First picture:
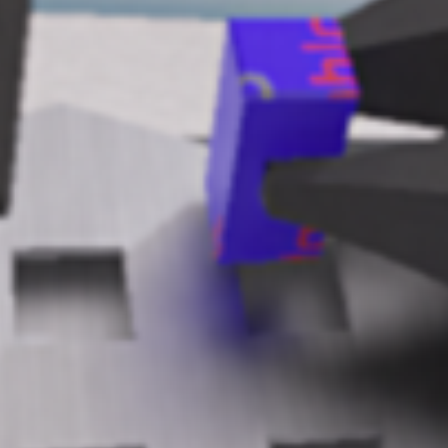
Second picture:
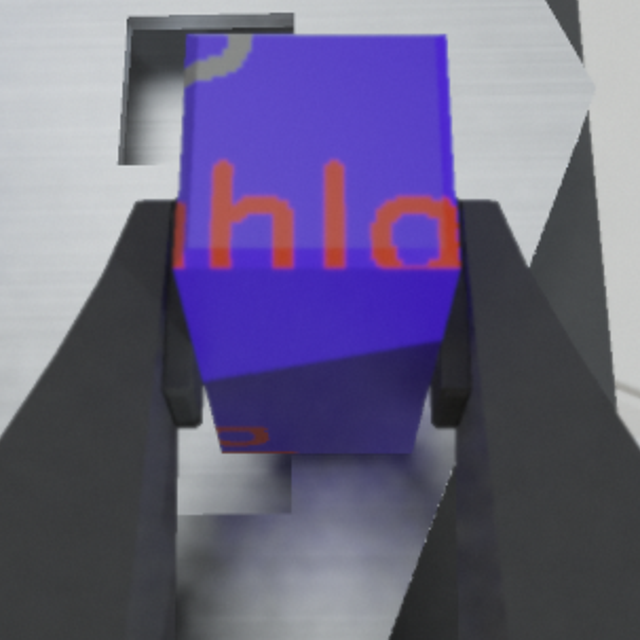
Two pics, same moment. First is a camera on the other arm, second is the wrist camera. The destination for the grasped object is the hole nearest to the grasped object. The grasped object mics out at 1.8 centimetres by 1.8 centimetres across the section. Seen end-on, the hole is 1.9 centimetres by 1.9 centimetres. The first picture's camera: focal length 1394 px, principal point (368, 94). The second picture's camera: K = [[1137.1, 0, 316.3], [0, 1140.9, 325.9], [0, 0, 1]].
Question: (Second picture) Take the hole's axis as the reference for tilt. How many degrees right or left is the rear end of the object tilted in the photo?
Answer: 3° right.

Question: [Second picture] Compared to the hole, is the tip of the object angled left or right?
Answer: Left.

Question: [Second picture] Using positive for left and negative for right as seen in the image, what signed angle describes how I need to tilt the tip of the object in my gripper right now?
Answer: -3°

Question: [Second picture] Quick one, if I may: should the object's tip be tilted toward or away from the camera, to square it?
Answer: Away

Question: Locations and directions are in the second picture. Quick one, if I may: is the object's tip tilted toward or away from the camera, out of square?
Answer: Toward

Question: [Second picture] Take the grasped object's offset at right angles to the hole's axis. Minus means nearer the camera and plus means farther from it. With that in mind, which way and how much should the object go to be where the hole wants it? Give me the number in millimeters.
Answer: -1 mm

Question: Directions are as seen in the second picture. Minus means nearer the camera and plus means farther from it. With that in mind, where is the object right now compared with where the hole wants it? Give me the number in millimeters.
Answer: +1 mm

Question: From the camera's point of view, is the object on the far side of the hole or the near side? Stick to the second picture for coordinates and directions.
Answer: The far side

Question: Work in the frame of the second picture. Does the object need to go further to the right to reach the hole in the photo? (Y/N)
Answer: N

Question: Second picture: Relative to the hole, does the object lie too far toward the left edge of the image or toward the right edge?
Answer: It lies too far toward the right edge.

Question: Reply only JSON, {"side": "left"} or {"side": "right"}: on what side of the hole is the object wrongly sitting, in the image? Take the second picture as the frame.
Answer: {"side": "right"}
